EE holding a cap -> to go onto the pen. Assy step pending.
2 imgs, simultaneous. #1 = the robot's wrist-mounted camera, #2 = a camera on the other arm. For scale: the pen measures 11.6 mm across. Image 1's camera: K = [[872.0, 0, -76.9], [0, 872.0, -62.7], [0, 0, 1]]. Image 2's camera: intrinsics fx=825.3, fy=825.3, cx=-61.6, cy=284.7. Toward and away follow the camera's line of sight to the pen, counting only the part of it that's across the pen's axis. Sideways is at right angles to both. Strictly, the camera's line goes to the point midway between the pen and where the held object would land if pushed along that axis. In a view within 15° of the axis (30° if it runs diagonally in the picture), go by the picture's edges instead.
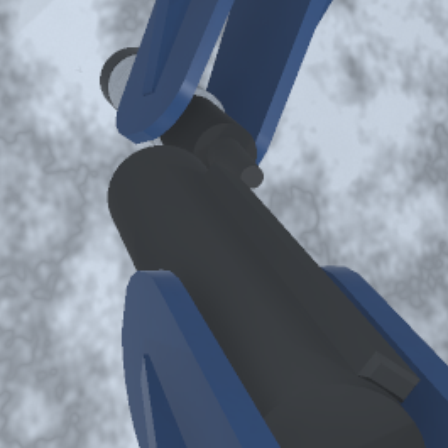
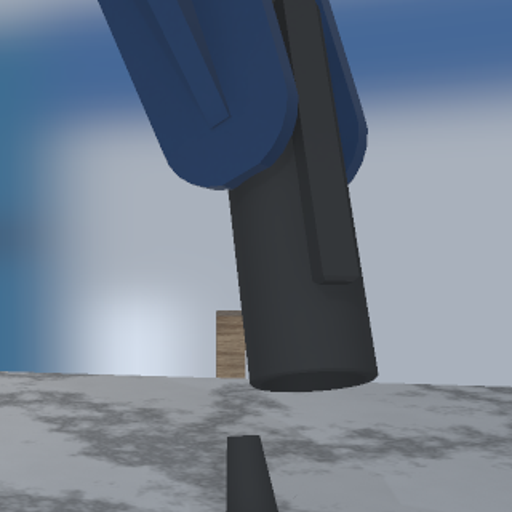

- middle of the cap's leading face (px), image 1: (160, 195)
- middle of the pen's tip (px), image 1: (252, 177)
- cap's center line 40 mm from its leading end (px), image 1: (274, 375)
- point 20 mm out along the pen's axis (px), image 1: (323, 235)
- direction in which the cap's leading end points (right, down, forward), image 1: [0.00, -0.13, 0.99]
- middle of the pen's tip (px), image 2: (243, 436)
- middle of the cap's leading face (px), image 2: (312, 382)
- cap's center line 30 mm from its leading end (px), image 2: (283, 164)
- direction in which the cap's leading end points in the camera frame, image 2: [0.00, 0.95, -0.30]
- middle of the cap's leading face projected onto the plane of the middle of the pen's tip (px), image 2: (320, 436)
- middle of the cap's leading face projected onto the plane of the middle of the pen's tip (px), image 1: (144, 178)

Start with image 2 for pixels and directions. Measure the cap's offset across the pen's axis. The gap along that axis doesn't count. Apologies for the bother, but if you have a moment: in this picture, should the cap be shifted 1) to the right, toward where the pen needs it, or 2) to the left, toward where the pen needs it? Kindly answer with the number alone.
2

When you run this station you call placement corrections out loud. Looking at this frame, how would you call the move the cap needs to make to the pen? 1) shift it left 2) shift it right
1

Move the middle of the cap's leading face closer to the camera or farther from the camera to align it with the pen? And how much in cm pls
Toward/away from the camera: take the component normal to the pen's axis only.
closer, 1.39 cm

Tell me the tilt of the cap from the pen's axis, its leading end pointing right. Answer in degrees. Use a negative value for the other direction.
0

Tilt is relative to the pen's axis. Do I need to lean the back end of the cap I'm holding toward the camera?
Yes.

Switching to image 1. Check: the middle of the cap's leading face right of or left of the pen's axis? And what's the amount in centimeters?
left, 1.62 cm

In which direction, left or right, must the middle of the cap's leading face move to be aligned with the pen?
right
